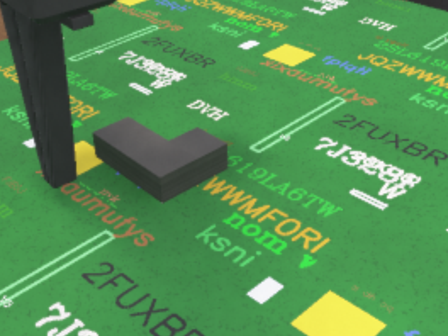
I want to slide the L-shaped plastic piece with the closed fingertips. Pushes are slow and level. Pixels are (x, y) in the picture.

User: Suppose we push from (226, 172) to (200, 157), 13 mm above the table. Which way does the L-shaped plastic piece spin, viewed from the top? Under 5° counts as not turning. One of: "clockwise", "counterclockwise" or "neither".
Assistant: counterclockwise
